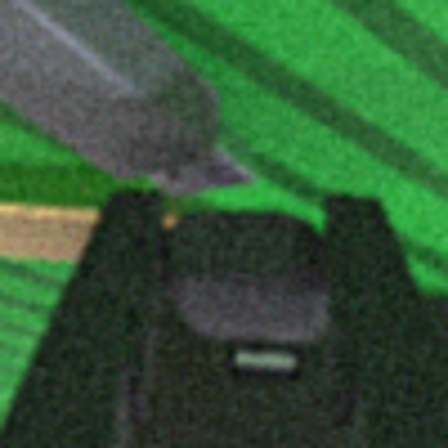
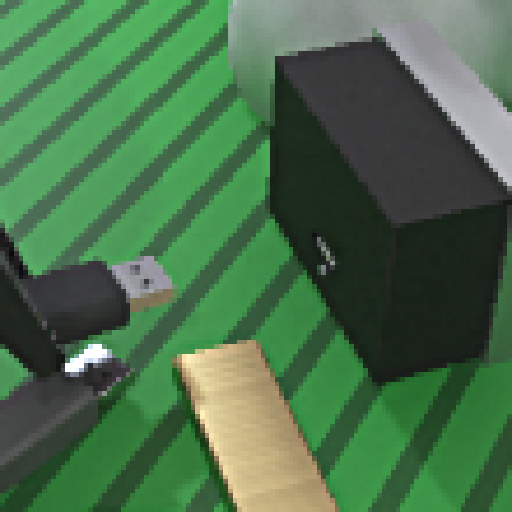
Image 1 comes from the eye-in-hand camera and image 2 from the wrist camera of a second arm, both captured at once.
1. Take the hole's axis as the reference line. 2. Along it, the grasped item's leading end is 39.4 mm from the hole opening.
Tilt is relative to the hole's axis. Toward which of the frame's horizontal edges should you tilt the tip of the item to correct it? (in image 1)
Toward the bottom edge
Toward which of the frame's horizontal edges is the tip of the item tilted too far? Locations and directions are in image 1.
Toward the top edge
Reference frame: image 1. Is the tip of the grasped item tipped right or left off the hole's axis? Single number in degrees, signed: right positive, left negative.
8
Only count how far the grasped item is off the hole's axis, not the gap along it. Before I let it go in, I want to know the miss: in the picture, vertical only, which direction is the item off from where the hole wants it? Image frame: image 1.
Down
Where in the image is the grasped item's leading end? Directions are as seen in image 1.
[271, 320]
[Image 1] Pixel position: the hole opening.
[265, 364]
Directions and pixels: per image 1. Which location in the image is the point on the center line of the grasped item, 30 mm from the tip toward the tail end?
[240, 257]
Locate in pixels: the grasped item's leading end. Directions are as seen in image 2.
[163, 277]
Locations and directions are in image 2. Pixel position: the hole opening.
[323, 251]
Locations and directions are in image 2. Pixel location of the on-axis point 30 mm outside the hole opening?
[202, 280]
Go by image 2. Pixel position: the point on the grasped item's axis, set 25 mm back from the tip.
[59, 307]
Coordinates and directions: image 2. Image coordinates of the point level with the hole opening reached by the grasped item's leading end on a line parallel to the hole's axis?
[324, 239]
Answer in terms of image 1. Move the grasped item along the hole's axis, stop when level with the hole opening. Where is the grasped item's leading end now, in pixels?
[264, 387]
